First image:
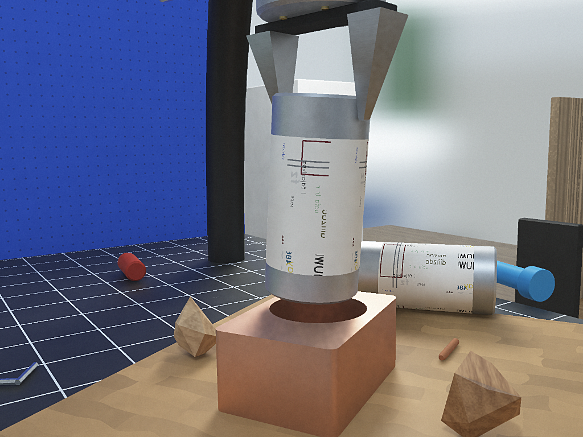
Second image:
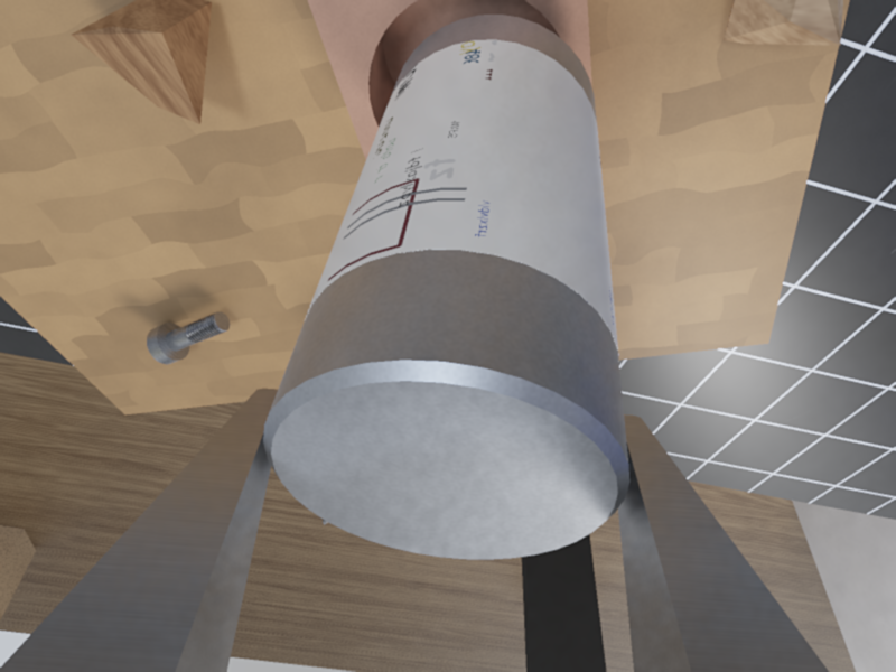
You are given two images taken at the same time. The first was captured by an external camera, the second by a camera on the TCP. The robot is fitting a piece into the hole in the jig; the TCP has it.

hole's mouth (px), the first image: [318, 307]
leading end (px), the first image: [310, 289]
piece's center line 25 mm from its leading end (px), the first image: [313, 253]
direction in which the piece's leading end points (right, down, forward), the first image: [-0.05, 0.98, 0.19]
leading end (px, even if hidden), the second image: [492, 118]
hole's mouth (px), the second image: [469, 96]
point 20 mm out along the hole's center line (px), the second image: [468, 127]
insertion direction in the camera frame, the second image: [0.04, -0.74, 0.68]
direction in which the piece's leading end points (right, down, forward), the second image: [0.12, -0.73, 0.67]
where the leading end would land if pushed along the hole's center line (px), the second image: [492, 102]
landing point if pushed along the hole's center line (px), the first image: [311, 304]
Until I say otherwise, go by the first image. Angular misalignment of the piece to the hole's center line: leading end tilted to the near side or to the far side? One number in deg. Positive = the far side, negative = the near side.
3
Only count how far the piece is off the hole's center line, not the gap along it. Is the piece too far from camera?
Yes
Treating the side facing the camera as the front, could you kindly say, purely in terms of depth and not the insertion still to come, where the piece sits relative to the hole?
Behind it
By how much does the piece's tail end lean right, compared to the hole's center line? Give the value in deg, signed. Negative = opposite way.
4
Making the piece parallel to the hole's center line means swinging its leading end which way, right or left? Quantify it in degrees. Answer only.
right, 4°
